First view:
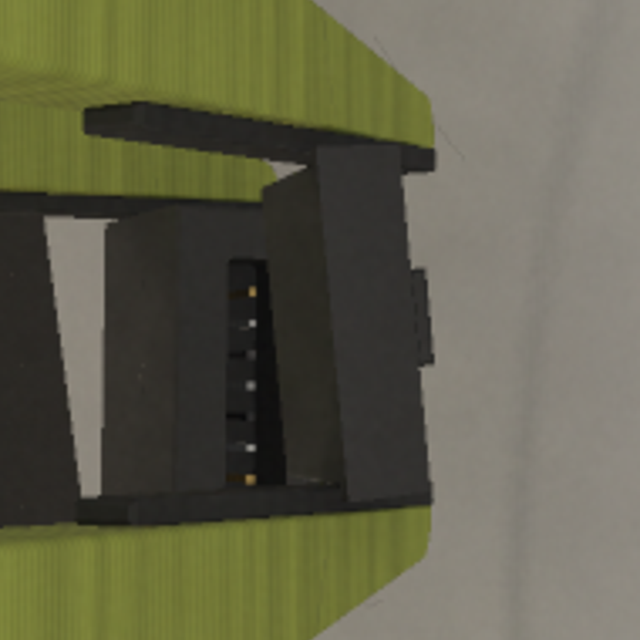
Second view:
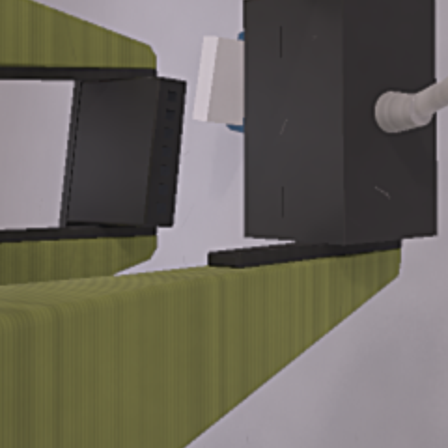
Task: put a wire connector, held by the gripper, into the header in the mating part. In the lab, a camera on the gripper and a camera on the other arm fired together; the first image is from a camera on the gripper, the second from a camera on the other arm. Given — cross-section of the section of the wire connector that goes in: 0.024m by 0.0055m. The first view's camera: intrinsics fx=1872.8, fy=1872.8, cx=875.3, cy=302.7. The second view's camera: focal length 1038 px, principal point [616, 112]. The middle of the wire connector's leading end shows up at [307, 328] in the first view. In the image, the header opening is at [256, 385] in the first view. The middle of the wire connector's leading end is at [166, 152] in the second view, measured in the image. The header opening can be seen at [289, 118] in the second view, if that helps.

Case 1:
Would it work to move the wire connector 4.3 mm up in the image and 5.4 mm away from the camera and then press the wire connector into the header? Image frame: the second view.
Not yet. Tilt the wire connector's back end 9° away from the camera, pivoting on its leading end. Roll it 6° clockwise, as seen from its back end. Then make that move, and guide it straight in.
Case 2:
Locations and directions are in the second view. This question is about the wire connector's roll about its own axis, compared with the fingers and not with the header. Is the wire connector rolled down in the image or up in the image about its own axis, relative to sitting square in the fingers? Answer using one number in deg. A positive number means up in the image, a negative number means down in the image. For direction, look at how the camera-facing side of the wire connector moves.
6
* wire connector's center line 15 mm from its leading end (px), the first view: [349, 324]
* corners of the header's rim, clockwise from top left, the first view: [227, 257], [288, 259], [285, 511], [224, 514]
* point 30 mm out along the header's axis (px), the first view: [381, 383]
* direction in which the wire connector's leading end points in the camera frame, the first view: [-0.48, 0.04, 0.88]
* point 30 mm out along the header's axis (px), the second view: [188, 124]
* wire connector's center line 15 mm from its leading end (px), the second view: [110, 152]
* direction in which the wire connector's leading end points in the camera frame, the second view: [0.86, -0.03, -0.52]
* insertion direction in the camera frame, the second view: [0.77, -0.04, -0.64]
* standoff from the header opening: 26.9 mm
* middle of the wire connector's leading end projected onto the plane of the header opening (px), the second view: [258, 149]
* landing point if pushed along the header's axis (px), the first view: [202, 337]
